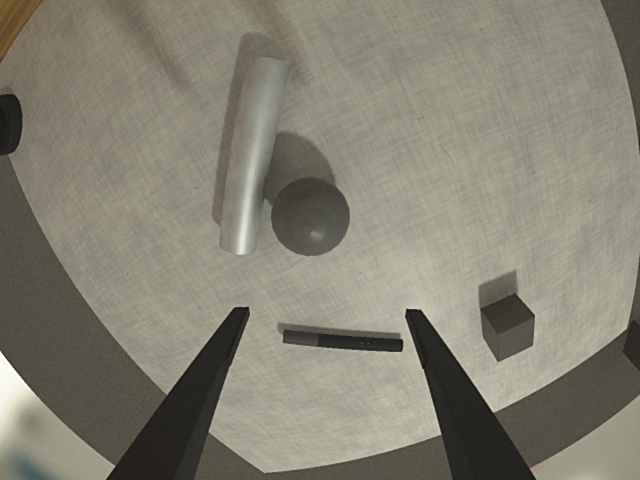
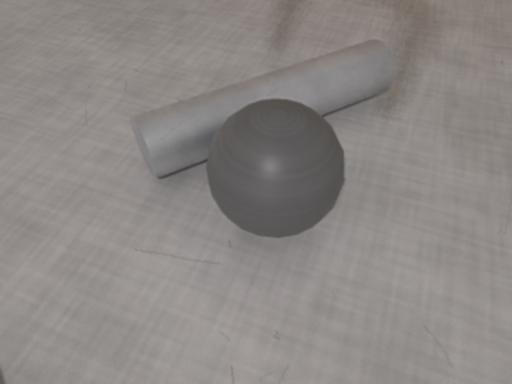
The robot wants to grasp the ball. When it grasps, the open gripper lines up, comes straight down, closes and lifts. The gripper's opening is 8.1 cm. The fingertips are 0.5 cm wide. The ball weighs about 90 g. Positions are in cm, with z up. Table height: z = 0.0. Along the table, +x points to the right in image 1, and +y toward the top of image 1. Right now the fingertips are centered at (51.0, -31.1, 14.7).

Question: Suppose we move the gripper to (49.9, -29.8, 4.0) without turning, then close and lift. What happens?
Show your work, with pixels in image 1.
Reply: Open fingertips: (267, 221) and (365, 221)
Their height above the table: 4.0 cm
Way in: clear.
The fingers overlap it by 2.6 cm from their tips.
Width at the pads: 6.3 cm
Once gripped, the pads press on it about 10° from head-on.
Weight: about 90 g
Center of mass: (310, 216), 0.2 cm horizontally from the middle of where it's gripped
The pads can hold that.
Answer: It's held firmly, and lifts cleanly.
